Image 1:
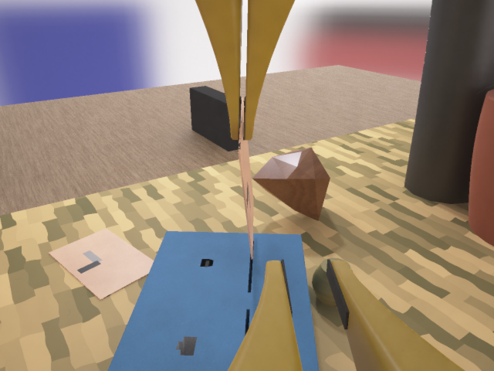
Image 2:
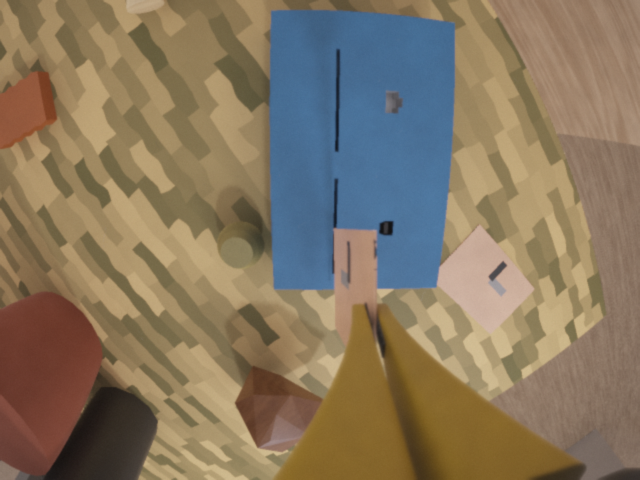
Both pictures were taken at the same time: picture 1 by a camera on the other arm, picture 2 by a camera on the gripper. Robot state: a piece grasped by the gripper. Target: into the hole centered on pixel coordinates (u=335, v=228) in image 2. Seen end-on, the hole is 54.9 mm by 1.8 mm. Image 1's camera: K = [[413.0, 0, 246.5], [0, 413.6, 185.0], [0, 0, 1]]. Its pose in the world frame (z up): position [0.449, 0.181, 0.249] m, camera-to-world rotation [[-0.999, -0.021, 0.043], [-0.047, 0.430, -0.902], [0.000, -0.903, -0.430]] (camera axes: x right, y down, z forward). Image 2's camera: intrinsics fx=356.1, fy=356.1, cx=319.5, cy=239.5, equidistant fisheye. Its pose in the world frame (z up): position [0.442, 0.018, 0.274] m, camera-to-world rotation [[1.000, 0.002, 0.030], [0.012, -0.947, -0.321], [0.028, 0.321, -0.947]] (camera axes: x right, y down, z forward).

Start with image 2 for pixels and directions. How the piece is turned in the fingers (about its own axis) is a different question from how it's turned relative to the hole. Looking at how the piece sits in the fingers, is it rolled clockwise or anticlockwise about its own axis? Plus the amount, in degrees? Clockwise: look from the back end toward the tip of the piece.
1° anticlockwise
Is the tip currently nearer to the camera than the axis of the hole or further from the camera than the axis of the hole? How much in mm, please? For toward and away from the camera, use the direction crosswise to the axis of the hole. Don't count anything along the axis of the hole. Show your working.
Image 2: tip at (335, 278), hole at (335, 228)
Image 1: tip at (252, 228), hole at (251, 264)
Let g be the gap along the axis, d the offset away from image 2's camera, and s the offset to the right in image 2
s ≈ -5.0 mm
In image 2 it looks 26.7 mm out along the axis: 0.3 g + 0.95 d + 0.04 s = 26.7
In image 1 it looks 24.3 mm out along the axis: 0.81 g + 0.58 d - 0.1 s = 24.3
Solving: g = 11.8 mm, d = 24.6 mm
Final answer: 24.6 mm further
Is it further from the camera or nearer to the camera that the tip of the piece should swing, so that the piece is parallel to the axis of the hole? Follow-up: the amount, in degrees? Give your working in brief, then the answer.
Tip at (335, 278)
50 mm back along its center line: (353, 296)
If it were straight, that would be at (343, 329)
The difference has a component of 27.4 px nearer to the camera
At about 2.08 px/mm, that's 27.4 / 2.08 = 13.2 mm
Its back end leans asin(13.2 / 50) = 15° that way, so its tip points further from the camera
Final answer: 15° nearer
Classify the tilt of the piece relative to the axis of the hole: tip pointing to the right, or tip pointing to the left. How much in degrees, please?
7° left
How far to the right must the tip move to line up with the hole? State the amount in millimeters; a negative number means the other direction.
5.0
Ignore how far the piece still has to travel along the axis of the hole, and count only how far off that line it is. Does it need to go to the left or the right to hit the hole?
right
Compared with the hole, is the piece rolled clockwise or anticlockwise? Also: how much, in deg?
1° anticlockwise
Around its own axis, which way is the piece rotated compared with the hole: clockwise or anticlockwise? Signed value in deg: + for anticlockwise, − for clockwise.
1
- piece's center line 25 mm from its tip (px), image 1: (249, 202)
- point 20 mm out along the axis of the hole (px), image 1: (251, 237)
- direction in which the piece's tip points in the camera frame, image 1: [0.08, 0.74, 0.66]
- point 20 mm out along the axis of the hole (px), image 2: (337, 239)
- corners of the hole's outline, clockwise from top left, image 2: (334, 179), (337, 179), (335, 272), (332, 272)
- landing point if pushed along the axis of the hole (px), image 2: (333, 269)
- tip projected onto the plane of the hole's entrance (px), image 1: (252, 242)
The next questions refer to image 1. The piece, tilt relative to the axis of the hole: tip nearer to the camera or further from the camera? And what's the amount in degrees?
16° further
